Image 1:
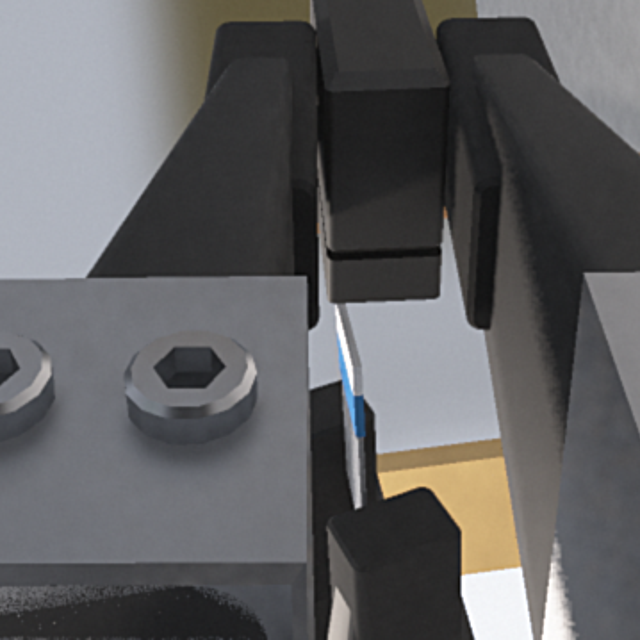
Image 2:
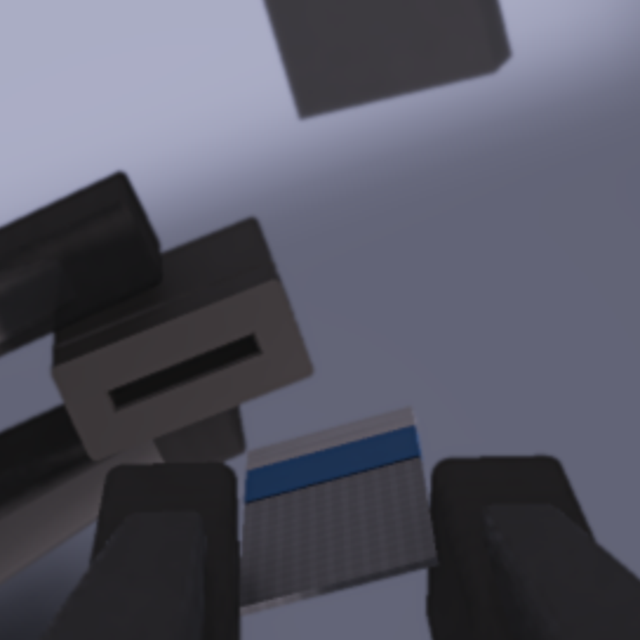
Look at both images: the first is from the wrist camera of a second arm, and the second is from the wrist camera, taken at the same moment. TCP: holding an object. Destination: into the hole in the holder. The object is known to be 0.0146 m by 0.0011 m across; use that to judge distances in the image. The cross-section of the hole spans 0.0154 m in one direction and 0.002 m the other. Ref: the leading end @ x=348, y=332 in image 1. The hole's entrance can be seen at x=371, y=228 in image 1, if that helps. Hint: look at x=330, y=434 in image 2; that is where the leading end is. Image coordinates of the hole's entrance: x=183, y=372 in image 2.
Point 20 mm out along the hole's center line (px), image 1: x=369, y=376
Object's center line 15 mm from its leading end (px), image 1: x=353, y=433
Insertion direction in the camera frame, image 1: [-0.02, -0.88, -0.48]
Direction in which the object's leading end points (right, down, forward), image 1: [-0.06, -0.92, -0.38]
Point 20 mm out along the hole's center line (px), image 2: x=195, y=453
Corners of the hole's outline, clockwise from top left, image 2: x=107, y=392, x=252, y=334, x=259, y=352, x=115, y=409
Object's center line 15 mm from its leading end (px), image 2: x=334, y=512
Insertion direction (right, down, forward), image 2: [-0.09, -0.46, 0.88]
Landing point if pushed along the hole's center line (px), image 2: x=298, y=341
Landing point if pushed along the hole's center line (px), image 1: x=348, y=169
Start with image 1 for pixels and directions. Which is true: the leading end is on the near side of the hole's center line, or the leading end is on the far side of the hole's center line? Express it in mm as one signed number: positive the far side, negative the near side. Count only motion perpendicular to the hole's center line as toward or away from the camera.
11.4
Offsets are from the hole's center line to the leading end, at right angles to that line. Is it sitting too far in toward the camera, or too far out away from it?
Too far out away from it
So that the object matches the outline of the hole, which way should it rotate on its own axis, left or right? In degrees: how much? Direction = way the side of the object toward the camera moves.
3° left
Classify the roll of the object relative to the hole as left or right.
Right
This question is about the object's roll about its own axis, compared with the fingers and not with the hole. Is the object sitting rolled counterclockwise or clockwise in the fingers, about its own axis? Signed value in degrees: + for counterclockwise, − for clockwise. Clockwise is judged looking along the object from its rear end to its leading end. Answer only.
16
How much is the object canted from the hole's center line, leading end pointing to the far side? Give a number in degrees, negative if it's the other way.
6
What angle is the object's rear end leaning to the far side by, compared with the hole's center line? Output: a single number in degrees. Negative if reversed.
-6
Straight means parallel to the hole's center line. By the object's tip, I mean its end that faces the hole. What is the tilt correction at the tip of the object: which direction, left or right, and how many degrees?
Right, 3°
